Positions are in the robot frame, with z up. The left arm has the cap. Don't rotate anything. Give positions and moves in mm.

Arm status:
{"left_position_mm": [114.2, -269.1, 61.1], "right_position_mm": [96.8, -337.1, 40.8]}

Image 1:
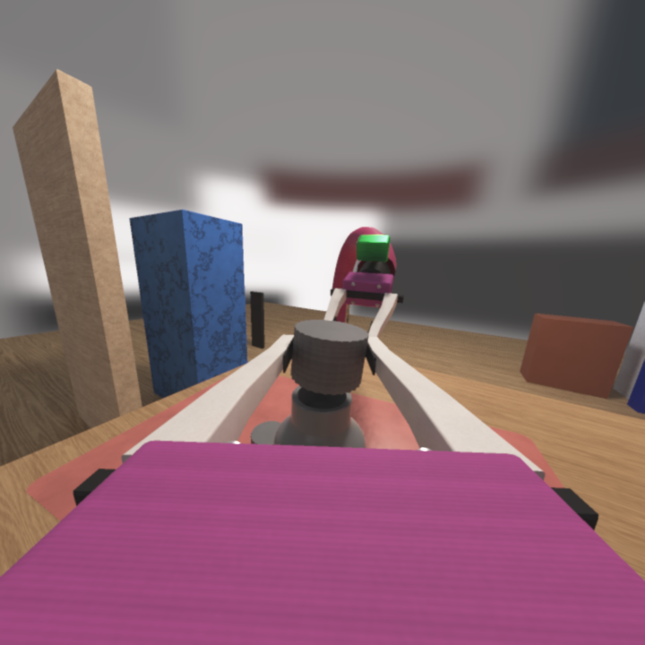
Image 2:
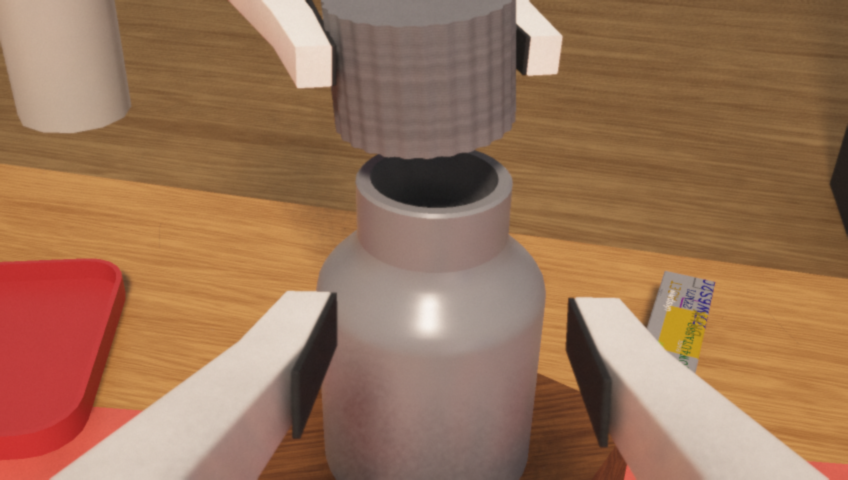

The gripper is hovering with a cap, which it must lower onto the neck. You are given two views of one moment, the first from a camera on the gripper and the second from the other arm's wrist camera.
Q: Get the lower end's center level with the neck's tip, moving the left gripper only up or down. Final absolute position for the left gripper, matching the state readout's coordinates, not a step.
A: [114.2, -269.1, 46.0]
